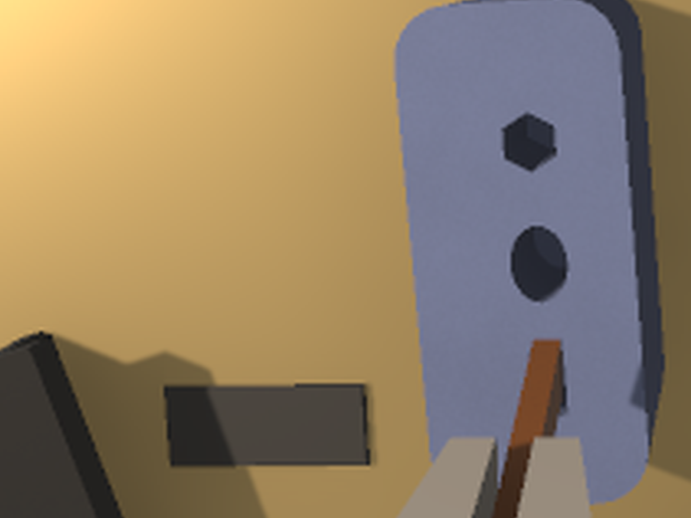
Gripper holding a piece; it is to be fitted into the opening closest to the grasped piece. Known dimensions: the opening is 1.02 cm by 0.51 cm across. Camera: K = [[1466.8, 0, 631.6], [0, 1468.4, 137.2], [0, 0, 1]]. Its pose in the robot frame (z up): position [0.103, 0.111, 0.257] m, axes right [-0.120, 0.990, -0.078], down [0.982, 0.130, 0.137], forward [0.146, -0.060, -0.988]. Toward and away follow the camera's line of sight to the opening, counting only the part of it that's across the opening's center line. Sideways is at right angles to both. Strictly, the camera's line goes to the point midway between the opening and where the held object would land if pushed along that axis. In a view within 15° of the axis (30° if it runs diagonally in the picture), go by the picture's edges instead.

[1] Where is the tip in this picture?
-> (548, 367)
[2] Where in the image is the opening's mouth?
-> (548, 383)
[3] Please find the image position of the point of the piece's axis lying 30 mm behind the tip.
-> (523, 485)
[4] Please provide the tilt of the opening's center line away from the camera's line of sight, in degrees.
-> 19°
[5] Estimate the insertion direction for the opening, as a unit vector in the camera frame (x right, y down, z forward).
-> [0.08, -0.14, 0.99]
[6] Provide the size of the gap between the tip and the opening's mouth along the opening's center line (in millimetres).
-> 11.8 mm
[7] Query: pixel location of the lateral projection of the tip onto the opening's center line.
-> (537, 408)
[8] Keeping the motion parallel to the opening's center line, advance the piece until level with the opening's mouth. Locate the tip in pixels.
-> (558, 344)
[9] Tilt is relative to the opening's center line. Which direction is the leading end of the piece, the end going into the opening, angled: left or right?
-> left
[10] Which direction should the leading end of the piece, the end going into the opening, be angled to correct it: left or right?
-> right
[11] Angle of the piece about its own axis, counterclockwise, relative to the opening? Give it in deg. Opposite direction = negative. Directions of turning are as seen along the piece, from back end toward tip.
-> -4
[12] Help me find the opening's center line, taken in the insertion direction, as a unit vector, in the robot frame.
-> [0.00, 0.00, -1.00]
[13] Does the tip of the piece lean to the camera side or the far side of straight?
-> It leans to the camera side, by 10°.
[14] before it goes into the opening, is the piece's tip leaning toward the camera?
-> yes
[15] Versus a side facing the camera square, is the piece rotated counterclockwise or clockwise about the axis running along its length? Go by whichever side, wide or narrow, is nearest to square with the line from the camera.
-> counterclockwise
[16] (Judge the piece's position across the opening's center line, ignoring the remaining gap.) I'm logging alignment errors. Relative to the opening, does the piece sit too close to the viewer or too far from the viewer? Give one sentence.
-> It sits too close to the viewer.
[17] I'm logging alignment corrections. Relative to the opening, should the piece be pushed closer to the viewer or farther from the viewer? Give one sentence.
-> It should be pushed farther from the viewer.
